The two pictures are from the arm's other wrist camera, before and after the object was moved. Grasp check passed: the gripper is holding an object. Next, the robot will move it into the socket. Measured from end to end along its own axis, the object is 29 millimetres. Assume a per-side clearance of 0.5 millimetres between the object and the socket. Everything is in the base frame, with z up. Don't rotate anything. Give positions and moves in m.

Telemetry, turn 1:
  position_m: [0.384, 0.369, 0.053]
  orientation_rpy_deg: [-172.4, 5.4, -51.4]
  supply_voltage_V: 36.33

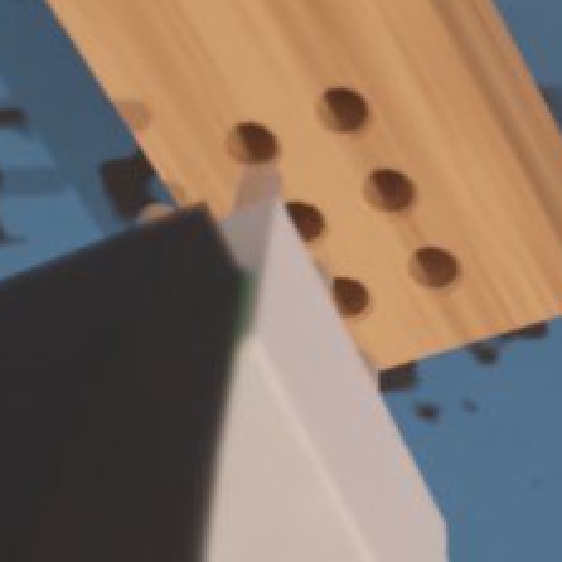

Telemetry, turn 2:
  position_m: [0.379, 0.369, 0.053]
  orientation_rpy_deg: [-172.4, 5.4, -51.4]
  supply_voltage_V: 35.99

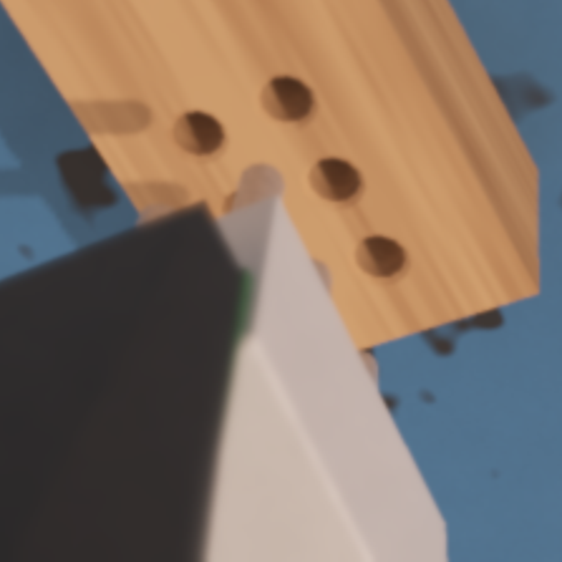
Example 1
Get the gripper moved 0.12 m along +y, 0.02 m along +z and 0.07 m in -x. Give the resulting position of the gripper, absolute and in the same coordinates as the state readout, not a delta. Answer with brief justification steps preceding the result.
Now at [0.379, 0.369, 0.053]
Move by [-0.070, 0.120, 0.020]
x: 0.379 - 0.070 = 0.309
y: 0.369 + 0.120 = 0.489
z: 0.053 + 0.020 = 0.073
Answer: [0.309, 0.489, 0.073]
